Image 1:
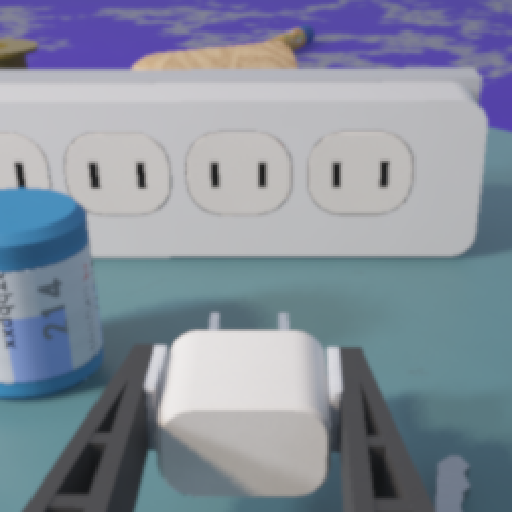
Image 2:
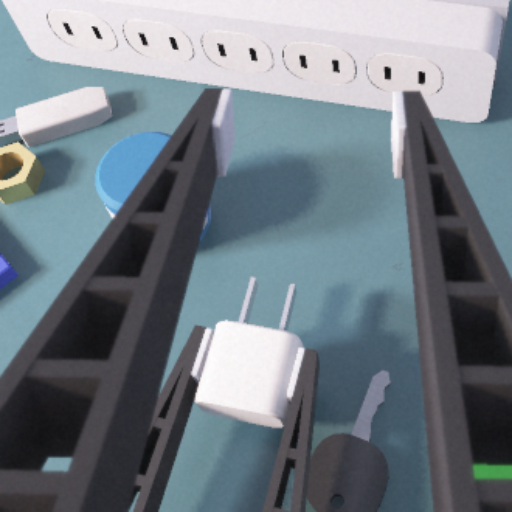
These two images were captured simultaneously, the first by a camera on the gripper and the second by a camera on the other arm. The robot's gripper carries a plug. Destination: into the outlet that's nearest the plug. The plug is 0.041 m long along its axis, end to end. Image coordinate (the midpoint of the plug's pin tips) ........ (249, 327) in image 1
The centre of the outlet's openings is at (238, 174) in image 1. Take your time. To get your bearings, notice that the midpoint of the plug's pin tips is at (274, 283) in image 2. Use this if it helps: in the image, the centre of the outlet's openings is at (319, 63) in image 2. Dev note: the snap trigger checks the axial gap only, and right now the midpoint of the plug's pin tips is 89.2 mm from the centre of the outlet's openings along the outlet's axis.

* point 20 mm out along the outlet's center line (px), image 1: (234, 198)
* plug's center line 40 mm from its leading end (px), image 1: (244, 450)
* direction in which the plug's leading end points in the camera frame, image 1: [-0.01, -0.54, 0.84]
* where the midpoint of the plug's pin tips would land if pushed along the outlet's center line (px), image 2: (337, 69)
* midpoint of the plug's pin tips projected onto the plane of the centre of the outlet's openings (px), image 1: (264, 181)
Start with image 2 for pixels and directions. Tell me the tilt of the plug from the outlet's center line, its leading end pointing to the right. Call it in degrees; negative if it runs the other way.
-2
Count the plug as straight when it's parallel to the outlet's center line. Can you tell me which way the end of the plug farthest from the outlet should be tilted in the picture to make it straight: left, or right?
Left
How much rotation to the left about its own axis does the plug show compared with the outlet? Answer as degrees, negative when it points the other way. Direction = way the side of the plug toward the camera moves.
-1
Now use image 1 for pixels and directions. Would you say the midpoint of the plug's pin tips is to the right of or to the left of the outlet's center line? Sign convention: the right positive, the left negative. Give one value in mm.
7.2
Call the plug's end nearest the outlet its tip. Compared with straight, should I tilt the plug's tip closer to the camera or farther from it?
Farther from the camera.
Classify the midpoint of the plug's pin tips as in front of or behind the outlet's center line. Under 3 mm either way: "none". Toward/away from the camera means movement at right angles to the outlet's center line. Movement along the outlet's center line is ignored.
none
